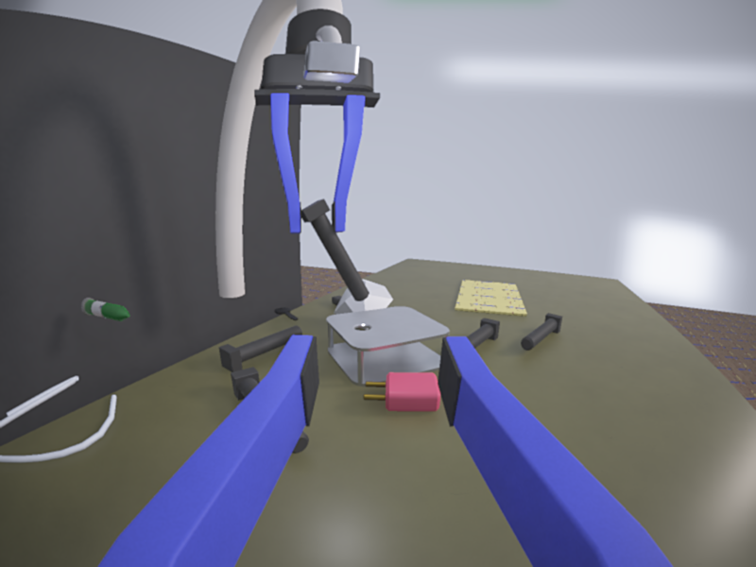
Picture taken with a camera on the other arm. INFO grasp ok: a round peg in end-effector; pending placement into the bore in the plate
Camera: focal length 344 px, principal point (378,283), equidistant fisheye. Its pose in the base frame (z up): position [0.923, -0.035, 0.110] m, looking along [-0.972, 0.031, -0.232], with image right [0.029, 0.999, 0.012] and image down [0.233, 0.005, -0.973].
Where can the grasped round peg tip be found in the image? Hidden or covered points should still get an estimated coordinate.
(363,298)

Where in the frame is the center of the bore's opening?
(362,327)

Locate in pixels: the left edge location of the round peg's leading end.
(357,300)

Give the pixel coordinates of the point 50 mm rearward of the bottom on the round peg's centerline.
(335,250)

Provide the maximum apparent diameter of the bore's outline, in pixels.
17 px

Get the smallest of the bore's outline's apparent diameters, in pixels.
6 px

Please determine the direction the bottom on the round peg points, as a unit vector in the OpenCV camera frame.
[0.45, 0.82, 0.35]

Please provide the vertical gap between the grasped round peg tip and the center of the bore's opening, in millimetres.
26 mm

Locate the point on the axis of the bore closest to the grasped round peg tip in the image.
(362,299)

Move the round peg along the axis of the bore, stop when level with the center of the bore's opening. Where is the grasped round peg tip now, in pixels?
(363,325)

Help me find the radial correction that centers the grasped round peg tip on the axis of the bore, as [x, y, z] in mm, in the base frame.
[5.3, -0.6, 0.0]

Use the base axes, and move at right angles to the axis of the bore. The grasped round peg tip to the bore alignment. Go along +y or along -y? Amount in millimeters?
-y, 1 mm

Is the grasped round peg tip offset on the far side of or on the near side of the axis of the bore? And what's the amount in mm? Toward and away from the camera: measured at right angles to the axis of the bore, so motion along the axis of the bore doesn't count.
Can't tell exactly from this view: probably between 1 mm to the far side and 12 mm to the far side. I'd look again from closer, or from another side.

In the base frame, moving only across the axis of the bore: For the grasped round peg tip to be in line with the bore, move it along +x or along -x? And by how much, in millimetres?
Unclear from this view: probably between 2 mm -x and 9 mm +x. A closer look or another angle would help.

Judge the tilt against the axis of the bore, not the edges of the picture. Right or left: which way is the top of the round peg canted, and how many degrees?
Left, 28 degrees

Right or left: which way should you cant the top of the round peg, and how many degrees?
Right, 28 degrees

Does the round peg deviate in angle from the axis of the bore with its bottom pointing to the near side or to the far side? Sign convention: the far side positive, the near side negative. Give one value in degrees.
+8

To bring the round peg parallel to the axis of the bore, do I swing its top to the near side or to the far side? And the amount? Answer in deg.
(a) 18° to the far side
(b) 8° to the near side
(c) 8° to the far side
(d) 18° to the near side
c
